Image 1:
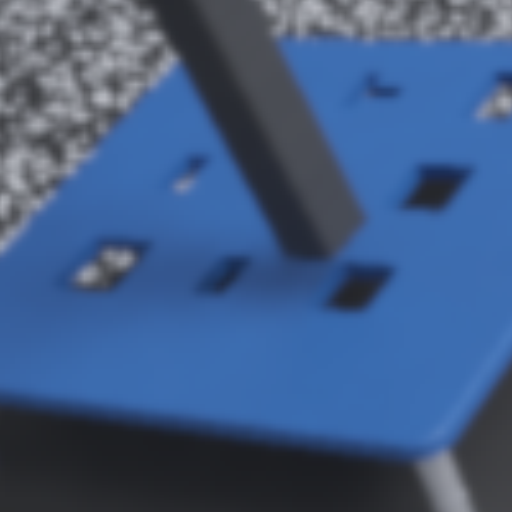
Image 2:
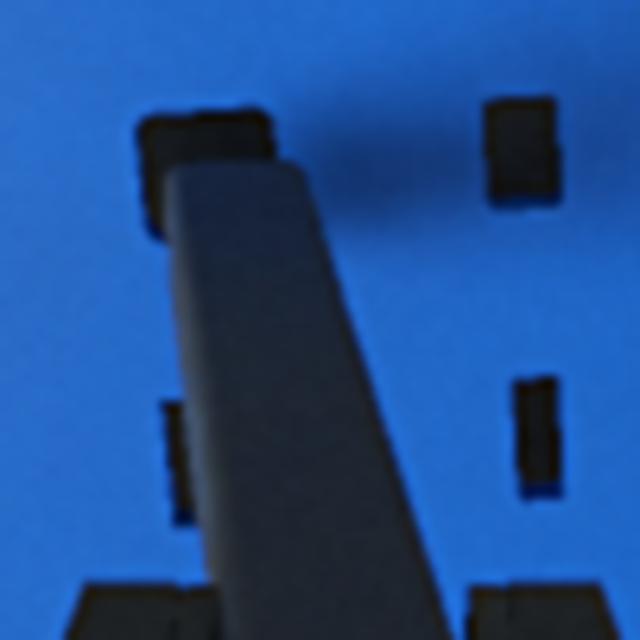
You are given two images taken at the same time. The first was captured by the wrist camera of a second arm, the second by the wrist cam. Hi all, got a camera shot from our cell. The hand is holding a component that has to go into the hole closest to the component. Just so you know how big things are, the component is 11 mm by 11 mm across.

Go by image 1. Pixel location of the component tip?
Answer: [327, 239]

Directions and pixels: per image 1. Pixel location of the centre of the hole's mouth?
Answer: [351, 286]

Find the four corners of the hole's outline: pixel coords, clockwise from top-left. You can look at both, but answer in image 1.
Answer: [339, 261], [400, 266], [364, 313], [302, 307]

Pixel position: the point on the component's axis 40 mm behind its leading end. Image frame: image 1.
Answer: [209, 16]

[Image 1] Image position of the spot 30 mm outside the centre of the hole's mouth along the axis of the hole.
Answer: [286, 126]

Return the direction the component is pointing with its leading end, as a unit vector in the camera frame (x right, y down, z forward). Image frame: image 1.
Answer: [0.40, 0.74, 0.54]

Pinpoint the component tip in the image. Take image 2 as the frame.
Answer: [236, 226]

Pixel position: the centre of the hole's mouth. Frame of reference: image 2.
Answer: [209, 176]

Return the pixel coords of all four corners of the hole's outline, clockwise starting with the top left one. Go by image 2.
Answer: [130, 113], [274, 103], [286, 237], [145, 247]

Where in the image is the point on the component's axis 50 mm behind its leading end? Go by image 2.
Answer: [306, 546]

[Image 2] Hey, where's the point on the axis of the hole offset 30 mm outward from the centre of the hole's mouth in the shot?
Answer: [183, 327]

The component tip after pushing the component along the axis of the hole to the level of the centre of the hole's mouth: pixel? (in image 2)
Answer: [241, 191]

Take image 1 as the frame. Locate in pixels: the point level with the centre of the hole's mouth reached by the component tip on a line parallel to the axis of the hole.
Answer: [343, 279]

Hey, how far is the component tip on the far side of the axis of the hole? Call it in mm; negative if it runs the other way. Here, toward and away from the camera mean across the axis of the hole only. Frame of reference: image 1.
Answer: 2.8

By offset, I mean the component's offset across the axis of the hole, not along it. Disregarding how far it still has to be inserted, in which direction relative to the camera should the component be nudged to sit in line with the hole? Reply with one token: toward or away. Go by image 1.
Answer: toward

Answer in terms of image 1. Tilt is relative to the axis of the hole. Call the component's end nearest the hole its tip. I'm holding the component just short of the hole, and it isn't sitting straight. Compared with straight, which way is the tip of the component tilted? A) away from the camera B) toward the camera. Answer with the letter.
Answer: B

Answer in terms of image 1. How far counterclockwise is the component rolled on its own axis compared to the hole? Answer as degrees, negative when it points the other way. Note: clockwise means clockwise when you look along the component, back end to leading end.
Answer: -4

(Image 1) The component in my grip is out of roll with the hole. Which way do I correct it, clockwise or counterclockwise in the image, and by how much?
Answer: Counterclockwise, by 4°.
